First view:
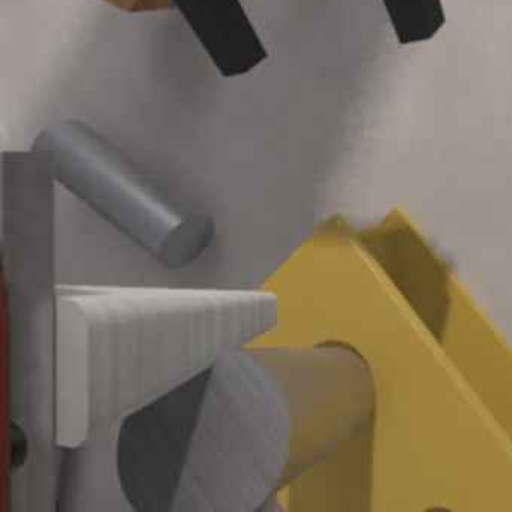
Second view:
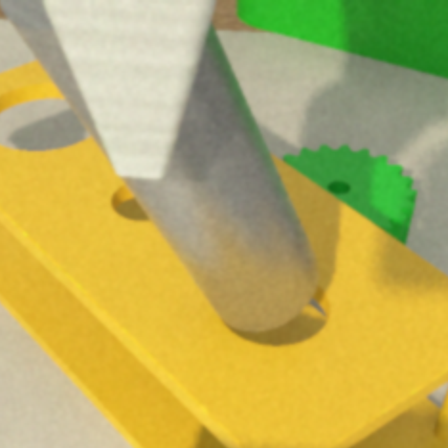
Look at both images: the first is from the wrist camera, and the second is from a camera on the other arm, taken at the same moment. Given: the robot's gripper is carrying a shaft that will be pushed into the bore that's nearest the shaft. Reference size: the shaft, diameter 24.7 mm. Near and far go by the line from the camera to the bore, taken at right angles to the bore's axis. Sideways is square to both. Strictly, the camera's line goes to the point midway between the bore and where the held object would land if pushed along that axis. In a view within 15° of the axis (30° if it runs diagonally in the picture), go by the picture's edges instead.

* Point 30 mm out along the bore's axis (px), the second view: (283,190)
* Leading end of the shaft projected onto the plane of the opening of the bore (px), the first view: (343,386)
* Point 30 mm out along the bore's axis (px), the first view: (264,426)
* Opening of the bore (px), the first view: (335,384)
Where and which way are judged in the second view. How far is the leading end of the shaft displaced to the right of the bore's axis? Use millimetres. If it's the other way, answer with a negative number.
-2.6
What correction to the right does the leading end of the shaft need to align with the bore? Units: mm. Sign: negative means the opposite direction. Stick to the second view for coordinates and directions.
+2.6
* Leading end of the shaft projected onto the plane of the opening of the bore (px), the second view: (262,304)
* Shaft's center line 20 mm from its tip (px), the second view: (233,227)
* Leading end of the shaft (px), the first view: (329,394)
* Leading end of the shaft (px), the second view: (264,281)
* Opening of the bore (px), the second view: (274,306)
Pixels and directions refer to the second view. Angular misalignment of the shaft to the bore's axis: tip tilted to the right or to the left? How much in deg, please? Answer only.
20 deg right
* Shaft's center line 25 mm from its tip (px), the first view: (306,403)
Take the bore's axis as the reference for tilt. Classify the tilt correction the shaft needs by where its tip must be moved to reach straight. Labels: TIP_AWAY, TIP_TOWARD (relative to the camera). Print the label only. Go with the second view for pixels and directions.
TIP_TOWARD
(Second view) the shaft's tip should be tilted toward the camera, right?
yes
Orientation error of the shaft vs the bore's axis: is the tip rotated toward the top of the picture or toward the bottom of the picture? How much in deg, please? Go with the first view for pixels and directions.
3 deg down
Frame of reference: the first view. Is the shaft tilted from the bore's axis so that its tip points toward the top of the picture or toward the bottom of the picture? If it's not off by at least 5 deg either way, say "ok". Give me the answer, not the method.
ok
